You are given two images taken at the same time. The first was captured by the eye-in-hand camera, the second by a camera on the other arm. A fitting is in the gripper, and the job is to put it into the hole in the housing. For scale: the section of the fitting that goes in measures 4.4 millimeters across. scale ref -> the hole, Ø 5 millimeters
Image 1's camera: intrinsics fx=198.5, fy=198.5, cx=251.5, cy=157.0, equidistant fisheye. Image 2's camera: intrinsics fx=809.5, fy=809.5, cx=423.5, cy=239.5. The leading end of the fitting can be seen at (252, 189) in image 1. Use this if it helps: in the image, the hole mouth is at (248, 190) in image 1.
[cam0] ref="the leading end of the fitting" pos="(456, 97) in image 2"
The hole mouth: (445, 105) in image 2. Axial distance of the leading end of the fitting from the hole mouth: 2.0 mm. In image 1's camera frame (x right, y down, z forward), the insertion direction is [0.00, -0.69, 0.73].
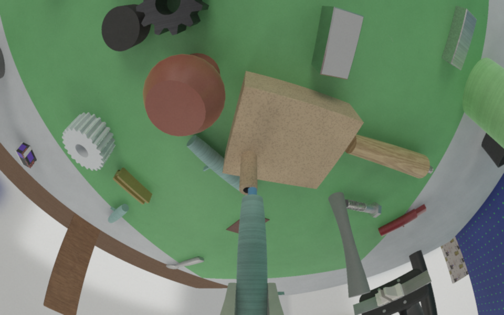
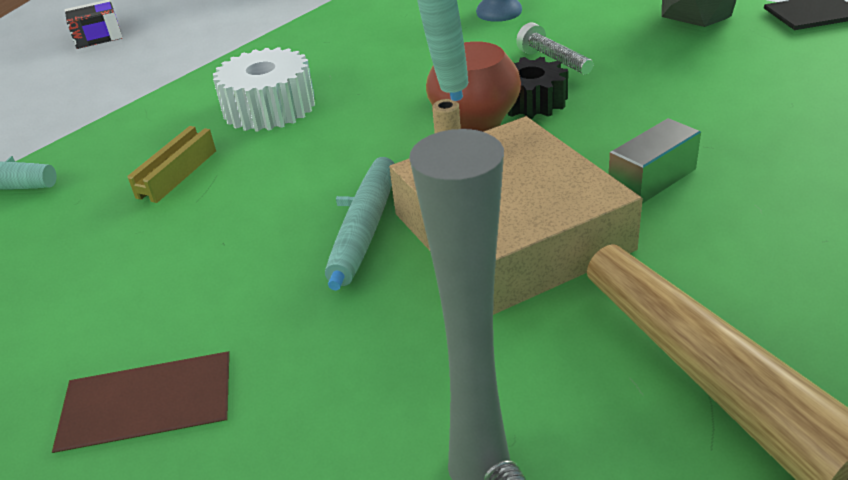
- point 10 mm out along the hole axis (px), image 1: (248, 206)
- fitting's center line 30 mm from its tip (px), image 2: (441, 21)
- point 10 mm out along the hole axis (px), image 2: (443, 79)
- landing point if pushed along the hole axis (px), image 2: (457, 102)
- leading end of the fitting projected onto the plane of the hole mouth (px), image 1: (252, 185)
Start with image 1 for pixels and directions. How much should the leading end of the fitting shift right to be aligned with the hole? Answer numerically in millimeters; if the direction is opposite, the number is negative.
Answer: -2.1
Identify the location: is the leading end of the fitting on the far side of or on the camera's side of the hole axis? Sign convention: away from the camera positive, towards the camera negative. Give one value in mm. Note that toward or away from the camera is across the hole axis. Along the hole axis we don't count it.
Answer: -3.8
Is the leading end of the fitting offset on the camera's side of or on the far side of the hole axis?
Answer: camera's side
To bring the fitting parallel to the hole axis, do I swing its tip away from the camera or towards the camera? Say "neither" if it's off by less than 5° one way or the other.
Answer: away
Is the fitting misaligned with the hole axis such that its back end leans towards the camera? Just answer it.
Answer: no
